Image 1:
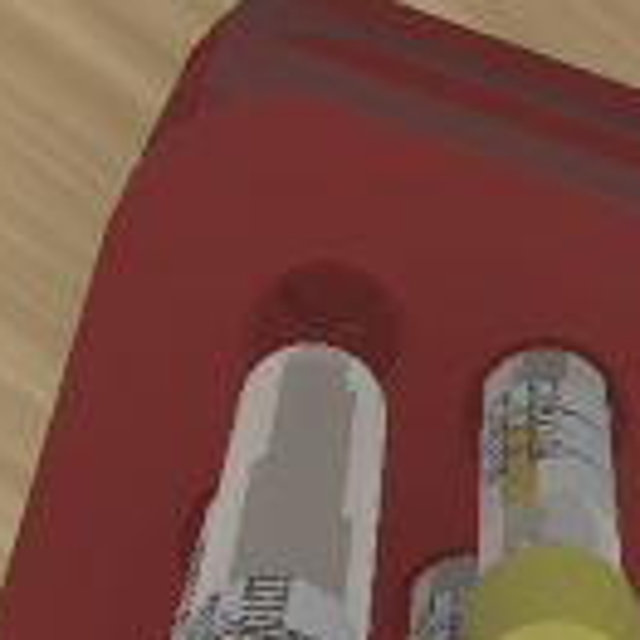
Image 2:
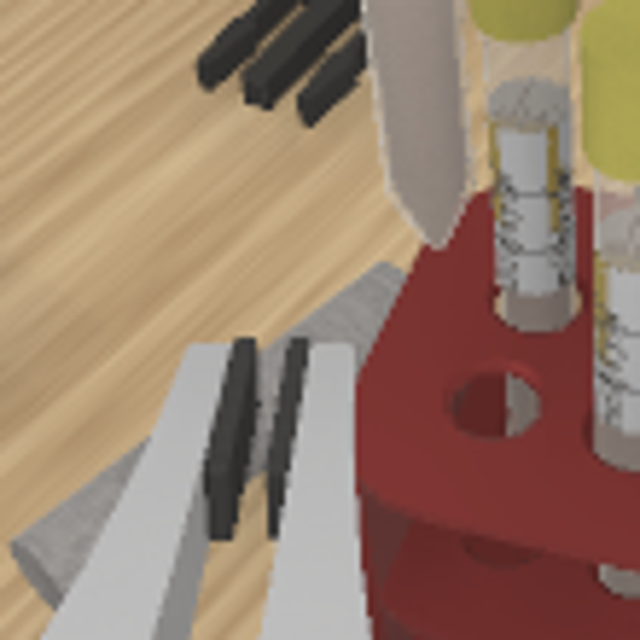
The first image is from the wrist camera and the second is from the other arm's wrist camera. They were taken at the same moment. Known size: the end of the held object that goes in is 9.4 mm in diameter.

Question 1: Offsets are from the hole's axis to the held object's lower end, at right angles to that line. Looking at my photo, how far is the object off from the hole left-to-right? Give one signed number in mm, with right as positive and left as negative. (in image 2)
-5 mm

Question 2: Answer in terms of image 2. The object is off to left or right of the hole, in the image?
Left

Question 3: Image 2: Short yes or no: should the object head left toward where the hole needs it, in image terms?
No

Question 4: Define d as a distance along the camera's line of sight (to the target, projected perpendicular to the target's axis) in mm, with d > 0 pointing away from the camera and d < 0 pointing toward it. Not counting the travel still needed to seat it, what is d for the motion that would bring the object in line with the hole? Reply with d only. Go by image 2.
-1

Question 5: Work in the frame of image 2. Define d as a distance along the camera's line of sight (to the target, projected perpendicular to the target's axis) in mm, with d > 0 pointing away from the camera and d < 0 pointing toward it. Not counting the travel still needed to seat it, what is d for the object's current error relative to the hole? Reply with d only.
1
